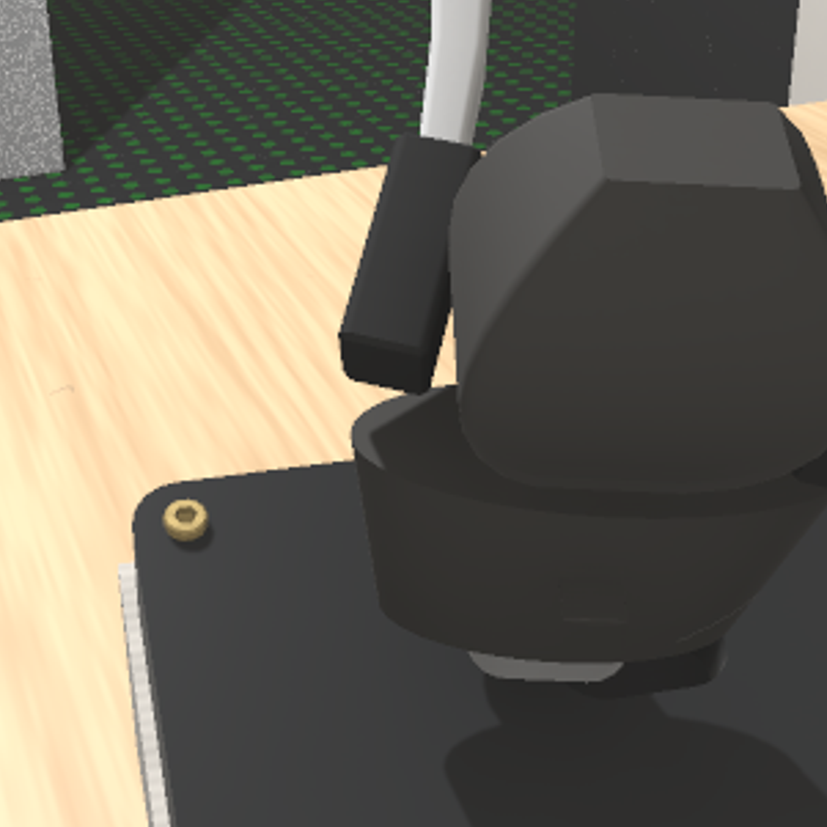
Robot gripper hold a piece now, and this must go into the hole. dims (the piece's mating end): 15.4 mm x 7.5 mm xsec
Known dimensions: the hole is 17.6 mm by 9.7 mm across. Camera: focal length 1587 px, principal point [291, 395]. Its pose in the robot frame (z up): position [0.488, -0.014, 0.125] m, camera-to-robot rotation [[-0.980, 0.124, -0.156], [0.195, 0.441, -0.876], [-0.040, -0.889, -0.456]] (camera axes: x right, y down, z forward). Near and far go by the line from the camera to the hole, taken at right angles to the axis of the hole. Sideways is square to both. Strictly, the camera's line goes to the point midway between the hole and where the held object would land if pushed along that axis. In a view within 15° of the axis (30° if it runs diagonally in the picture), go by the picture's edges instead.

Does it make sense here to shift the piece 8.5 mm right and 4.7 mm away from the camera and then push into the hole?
No. Turn the piece 12° counterclockwise, as seen from its back end. Then make that move, and guide it straight in.

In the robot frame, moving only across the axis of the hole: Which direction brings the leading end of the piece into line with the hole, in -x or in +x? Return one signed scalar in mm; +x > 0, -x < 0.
-9.7

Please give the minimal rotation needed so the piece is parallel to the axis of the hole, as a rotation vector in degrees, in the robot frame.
[0, 1, 0]

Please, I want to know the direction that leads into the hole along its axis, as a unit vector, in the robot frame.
[-0.01, -0.37, -0.93]

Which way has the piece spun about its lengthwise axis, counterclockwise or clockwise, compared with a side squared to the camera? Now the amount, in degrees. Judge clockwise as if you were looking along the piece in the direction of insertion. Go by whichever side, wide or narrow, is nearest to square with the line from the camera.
18° counterclockwise

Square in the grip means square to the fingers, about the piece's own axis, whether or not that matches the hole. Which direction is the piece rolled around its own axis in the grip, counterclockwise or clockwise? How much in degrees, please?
15° counterclockwise
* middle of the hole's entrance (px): [638, 650]
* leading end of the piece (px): [543, 648]
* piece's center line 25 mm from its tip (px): [592, 482]
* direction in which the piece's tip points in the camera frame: [-0.05, 0.67, 0.74]
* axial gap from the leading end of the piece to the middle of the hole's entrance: 2.1 mm
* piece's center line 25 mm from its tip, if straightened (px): [587, 485]
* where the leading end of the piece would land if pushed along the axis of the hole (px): [540, 659]
